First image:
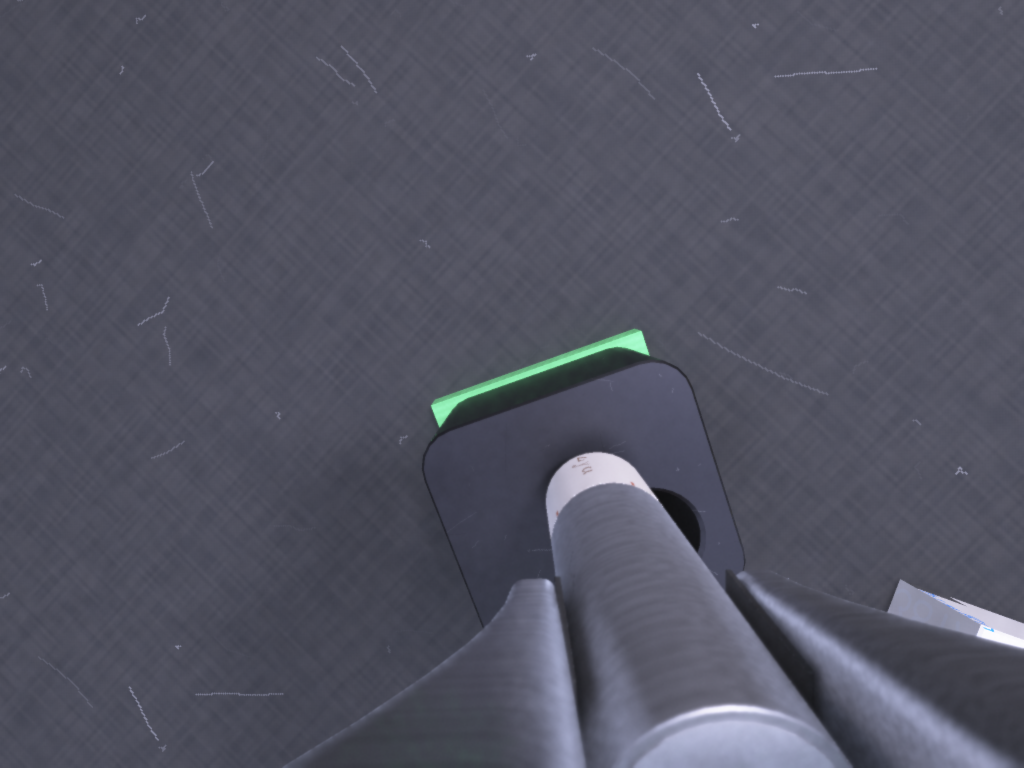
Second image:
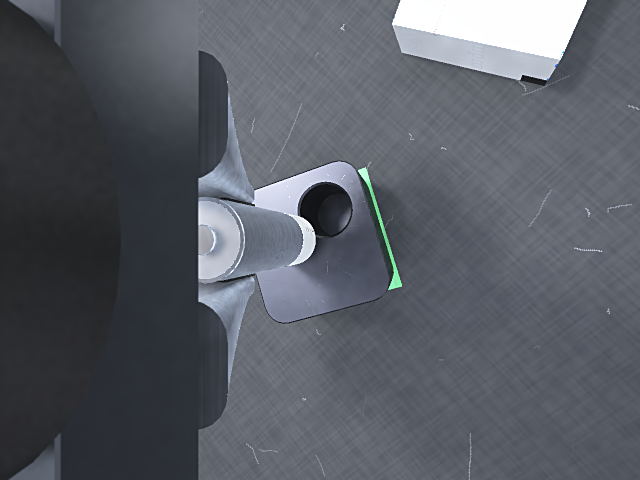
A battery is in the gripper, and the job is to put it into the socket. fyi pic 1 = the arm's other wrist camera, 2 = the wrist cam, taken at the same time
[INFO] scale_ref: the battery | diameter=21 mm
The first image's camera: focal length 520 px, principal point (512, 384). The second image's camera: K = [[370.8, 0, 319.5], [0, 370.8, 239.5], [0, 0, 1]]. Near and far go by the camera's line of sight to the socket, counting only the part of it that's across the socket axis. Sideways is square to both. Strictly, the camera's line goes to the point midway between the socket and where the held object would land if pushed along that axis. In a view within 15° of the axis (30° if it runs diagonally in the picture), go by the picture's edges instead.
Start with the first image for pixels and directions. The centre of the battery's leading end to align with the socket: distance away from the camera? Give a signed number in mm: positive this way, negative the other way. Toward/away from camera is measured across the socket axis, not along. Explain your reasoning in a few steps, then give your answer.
The first image: tip at (596, 500), socket at (651, 540)
The second image: tip at (291, 239), socket at (324, 210)
Let g be the gap along the axis, d the offset away from the first image's camera, and s the offset to the right in the first image
s ≈ -6.8 mm
In the first image it looks -11.8 mm out along the axis: 0.47 g + 0.88 d + 0.05 s = -11.8
In the second image it looks 8.8 mm out along the axis: 0.23 g - 0.7 d + 0.68 s = 8.8
Solving: g = 7.1 mm, d = -16.8 mm
Answer: 16.8
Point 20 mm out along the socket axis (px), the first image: (677, 587)
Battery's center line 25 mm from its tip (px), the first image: (618, 556)
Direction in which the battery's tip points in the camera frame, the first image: [0.02, -0.14, 0.99]
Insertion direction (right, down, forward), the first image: [0.02, -0.14, 0.99]
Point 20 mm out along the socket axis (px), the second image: (313, 206)
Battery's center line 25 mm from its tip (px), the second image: (270, 239)
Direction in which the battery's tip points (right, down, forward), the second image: [0.23, 0.00, 0.97]
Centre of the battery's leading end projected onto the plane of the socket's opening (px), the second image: (296, 239)
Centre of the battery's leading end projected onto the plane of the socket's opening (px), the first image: (591, 489)
